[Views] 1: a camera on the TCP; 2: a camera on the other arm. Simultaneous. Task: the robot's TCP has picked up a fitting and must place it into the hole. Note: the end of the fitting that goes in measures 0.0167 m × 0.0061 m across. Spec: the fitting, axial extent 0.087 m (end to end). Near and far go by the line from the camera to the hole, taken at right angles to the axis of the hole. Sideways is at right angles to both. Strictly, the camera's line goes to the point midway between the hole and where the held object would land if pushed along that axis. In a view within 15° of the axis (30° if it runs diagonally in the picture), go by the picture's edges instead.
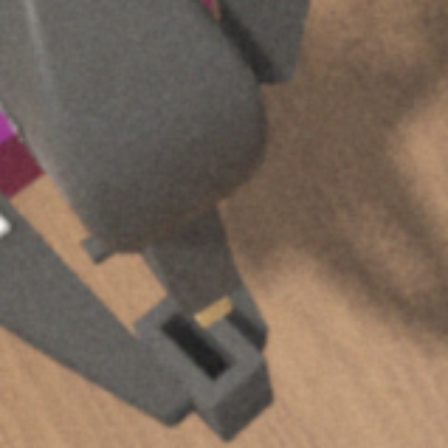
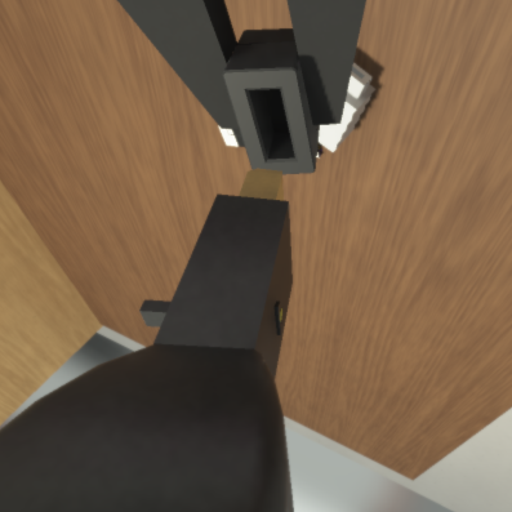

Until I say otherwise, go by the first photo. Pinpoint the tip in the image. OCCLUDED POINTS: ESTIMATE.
(197, 294)

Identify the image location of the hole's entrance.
(198, 341)

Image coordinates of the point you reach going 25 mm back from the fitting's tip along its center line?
(168, 227)

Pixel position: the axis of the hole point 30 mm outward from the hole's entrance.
(173, 273)

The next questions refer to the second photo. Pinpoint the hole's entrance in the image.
(273, 127)

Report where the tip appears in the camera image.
(272, 196)

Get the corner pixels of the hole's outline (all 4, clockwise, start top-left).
(248, 91), (279, 90), (295, 159), (267, 160)

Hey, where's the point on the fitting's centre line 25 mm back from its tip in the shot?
(245, 291)

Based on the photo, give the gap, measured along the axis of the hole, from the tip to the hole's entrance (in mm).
22.5

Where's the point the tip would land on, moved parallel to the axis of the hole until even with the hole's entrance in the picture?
(284, 137)

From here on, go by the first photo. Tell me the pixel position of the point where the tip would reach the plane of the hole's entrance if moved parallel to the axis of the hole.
(213, 344)

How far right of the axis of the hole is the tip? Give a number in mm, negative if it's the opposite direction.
2.9

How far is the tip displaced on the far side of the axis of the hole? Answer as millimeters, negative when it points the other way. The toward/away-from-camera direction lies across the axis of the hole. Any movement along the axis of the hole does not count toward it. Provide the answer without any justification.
-1.6

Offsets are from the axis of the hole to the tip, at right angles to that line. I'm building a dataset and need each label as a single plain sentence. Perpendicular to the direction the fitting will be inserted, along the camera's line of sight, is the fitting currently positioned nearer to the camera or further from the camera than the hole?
It is positioned nearer to the camera.

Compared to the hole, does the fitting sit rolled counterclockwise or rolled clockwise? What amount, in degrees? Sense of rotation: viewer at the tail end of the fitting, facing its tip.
9 degrees clockwise

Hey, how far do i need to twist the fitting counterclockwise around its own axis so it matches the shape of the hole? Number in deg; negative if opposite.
9

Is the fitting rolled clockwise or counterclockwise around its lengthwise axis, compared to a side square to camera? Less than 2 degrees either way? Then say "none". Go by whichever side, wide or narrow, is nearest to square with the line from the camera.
counterclockwise

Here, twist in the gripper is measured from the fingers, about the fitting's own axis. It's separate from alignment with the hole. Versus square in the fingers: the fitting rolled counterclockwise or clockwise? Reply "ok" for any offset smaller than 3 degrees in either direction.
counterclockwise

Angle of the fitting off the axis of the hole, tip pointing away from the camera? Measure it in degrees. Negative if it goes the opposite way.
1

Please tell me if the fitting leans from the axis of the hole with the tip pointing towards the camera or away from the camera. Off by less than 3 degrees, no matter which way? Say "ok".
ok

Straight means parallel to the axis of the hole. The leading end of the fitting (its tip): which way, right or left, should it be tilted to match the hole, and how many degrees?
Left, 2°

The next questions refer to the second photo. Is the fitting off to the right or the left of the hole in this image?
The right

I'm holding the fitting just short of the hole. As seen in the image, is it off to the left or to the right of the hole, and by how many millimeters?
To the right, 2.9 mm
